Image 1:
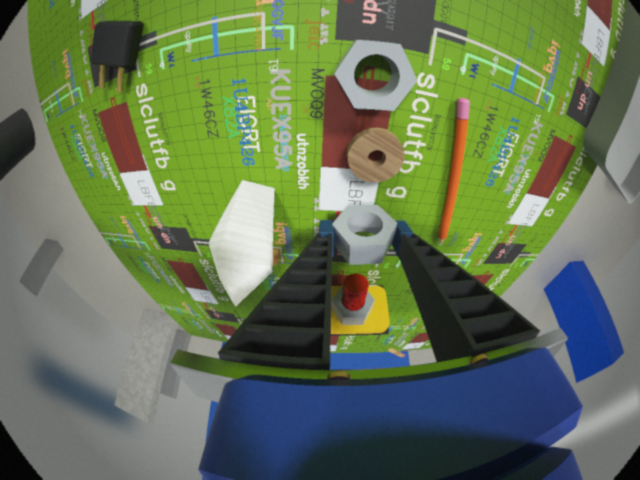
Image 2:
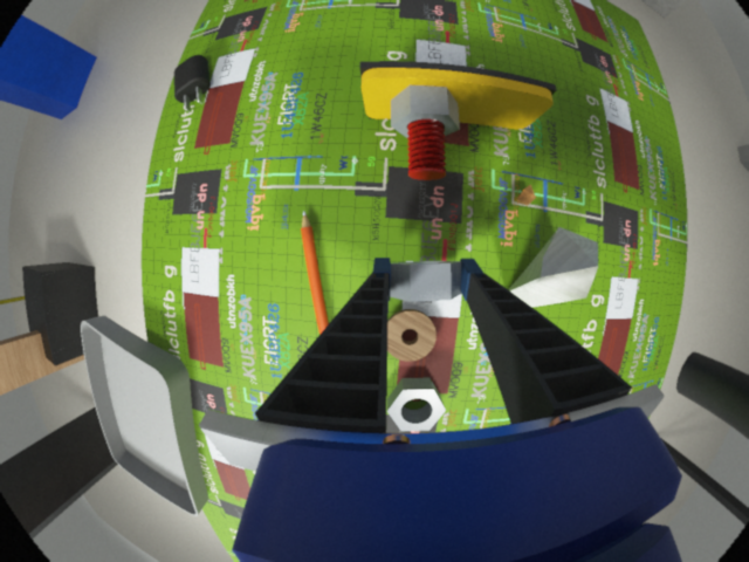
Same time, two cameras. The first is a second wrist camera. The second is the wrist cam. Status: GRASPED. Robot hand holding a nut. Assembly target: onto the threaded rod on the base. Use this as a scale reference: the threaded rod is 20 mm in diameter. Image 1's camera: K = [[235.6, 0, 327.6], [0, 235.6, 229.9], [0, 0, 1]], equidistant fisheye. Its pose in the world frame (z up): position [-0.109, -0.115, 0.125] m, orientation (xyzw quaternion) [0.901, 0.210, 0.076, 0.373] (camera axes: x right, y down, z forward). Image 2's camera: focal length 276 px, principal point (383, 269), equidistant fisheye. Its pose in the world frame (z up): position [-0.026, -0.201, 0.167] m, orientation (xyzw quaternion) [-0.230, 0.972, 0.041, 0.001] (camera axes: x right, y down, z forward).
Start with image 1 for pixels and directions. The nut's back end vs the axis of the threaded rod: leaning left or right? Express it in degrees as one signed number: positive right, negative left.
-2

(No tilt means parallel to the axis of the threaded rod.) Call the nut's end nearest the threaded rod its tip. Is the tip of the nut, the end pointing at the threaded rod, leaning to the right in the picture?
Yes
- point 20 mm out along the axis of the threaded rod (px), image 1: (358, 267)
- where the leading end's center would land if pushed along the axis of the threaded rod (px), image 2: (425, 176)
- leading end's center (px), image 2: (425, 262)
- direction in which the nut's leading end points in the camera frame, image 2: [-0.03, -1.00, -0.06]
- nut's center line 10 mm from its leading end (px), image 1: (364, 232)
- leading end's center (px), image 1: (363, 243)
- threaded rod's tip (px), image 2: (427, 175)
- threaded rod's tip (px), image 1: (356, 283)

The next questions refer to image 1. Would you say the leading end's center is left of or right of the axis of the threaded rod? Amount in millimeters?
0.6 mm right
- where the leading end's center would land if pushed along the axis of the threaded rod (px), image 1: (357, 282)

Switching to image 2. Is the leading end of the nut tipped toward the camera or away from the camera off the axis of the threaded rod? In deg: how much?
1° away
